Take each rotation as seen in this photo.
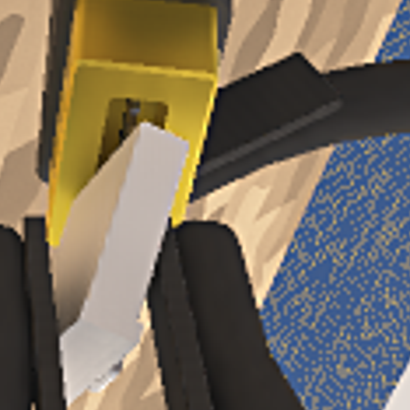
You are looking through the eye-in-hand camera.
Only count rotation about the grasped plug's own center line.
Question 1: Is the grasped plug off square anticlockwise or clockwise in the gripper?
Clockwise

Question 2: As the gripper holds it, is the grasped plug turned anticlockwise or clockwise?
Clockwise

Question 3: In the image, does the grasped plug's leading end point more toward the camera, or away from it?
Away
